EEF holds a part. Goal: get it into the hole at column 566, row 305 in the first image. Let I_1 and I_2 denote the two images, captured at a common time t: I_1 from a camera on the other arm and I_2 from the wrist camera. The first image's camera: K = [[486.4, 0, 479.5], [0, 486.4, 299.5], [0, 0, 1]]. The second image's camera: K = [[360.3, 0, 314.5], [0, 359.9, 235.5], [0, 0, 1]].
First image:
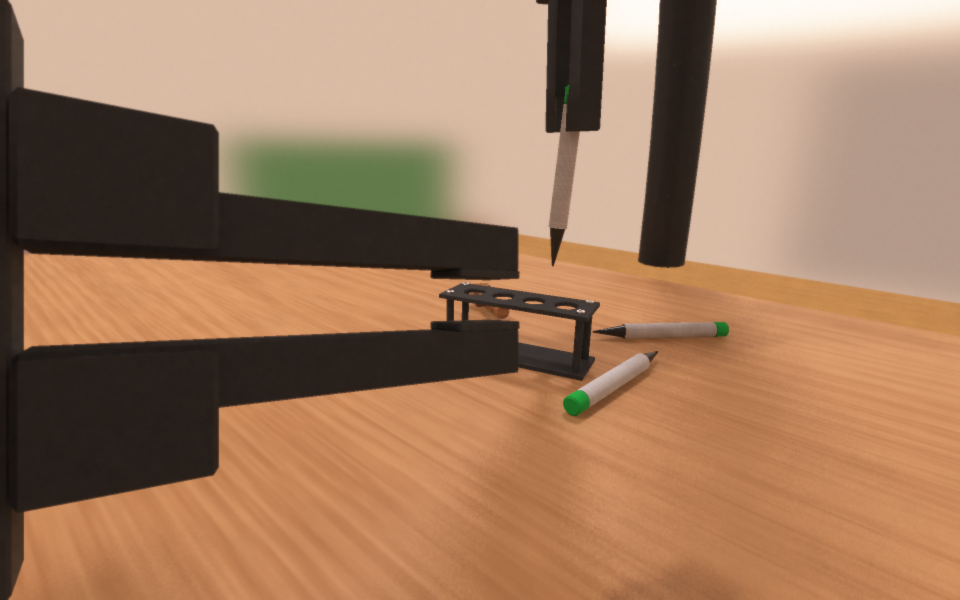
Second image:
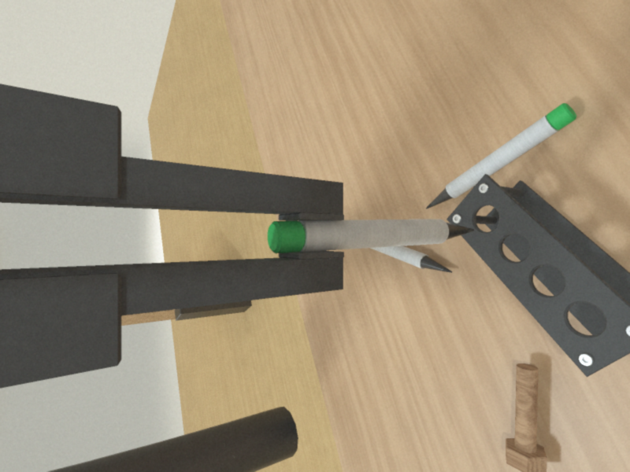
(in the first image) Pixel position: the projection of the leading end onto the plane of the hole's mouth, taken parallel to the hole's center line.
[550, 303]

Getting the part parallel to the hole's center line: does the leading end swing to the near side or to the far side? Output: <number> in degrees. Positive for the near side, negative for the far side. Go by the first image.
-4.3

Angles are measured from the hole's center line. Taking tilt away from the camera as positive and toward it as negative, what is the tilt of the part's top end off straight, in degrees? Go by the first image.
+4.3°

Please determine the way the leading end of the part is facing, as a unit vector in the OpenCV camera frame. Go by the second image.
[0.87, -0.03, 0.49]

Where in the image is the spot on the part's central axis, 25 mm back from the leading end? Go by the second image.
[436, 231]

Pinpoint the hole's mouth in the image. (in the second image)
[485, 218]

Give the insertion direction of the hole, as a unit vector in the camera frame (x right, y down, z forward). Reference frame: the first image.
[-0.02, 0.96, 0.30]

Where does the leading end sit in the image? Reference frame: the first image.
[552, 266]

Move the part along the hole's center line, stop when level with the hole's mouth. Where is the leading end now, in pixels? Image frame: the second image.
[499, 230]

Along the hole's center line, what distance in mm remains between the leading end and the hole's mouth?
23.8 mm

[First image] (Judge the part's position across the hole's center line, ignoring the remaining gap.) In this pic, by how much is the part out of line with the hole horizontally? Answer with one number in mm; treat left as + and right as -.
+9.7 mm

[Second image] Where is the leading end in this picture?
[473, 230]

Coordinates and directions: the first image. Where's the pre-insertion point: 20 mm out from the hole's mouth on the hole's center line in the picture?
[568, 273]

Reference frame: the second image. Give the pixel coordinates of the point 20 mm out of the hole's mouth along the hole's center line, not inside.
[463, 217]

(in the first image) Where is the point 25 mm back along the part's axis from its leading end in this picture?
[558, 225]

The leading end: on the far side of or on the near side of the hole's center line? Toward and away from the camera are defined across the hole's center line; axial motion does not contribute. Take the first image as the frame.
far side

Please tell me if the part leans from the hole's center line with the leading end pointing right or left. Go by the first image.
left

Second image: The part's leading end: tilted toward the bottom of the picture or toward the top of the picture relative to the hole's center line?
up

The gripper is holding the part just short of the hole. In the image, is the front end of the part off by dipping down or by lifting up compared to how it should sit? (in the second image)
up

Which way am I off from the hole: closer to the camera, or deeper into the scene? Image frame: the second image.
Closer to the camera.

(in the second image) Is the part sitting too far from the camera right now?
No

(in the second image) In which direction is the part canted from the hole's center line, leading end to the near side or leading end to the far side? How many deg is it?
near side, 5.1°

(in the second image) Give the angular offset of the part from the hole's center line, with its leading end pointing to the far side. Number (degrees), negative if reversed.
-5.1
